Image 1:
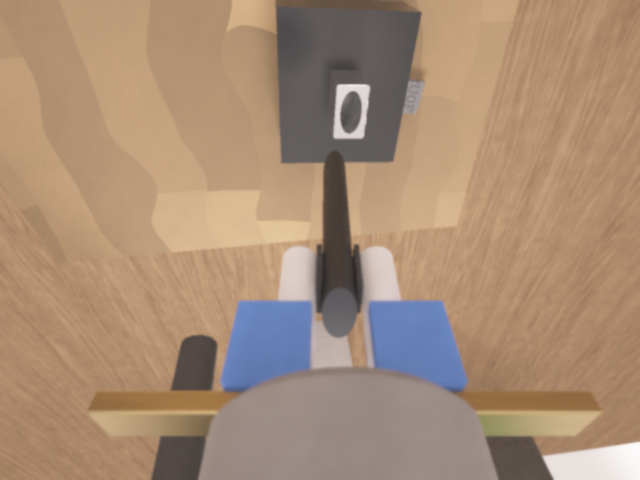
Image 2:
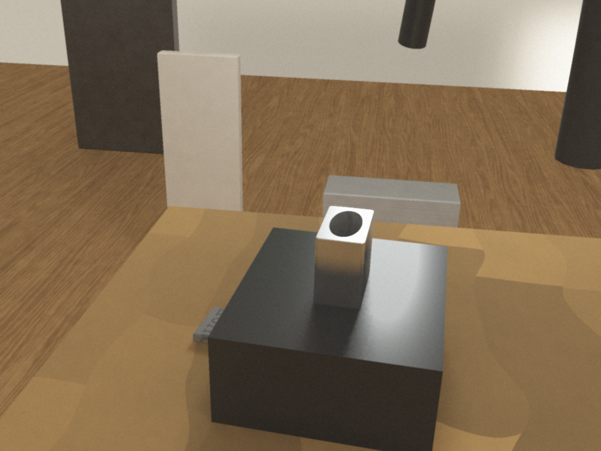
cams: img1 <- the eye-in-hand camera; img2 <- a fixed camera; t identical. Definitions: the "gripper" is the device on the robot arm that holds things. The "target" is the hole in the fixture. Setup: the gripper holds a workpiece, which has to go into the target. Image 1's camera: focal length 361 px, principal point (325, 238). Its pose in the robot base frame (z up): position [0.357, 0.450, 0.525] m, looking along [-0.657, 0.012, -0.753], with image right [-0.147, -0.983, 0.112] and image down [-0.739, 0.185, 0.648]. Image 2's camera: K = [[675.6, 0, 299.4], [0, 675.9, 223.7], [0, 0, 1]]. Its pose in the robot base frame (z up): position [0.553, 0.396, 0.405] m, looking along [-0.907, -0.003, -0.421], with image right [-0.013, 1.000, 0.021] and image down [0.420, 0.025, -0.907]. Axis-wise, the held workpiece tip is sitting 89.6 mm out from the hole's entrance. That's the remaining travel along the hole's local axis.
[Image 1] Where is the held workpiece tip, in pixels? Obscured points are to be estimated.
(334, 174)
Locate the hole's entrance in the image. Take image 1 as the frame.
(351, 113)
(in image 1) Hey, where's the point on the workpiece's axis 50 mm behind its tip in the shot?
(336, 233)
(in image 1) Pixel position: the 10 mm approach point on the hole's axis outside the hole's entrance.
(353, 118)
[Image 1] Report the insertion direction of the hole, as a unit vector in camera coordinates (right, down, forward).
[-0.11, -0.65, 0.75]
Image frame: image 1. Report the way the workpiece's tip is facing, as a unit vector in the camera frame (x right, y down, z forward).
[0.00, -0.66, 0.75]
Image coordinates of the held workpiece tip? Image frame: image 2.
(412, 42)
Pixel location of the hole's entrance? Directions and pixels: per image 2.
(346, 223)
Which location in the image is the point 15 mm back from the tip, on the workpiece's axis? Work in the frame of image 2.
(419, 7)
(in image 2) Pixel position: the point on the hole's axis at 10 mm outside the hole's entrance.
(347, 204)
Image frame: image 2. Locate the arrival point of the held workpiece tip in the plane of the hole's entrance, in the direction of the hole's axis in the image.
(395, 229)
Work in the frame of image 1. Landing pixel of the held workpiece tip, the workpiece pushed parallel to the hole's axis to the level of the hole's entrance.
(318, 111)
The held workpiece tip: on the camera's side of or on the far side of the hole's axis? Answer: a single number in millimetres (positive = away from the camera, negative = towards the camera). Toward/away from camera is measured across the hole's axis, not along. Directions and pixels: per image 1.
-10
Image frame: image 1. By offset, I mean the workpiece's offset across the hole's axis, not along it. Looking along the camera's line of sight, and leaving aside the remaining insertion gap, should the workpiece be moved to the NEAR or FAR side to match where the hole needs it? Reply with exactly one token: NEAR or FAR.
FAR
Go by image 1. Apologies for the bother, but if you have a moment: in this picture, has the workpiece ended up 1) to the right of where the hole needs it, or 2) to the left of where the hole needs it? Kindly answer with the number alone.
2
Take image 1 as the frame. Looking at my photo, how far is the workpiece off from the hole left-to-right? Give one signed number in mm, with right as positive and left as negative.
-22 mm
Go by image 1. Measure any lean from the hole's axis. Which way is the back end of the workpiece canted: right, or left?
It's canted left.
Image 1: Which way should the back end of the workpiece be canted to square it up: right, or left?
It should be canted right.
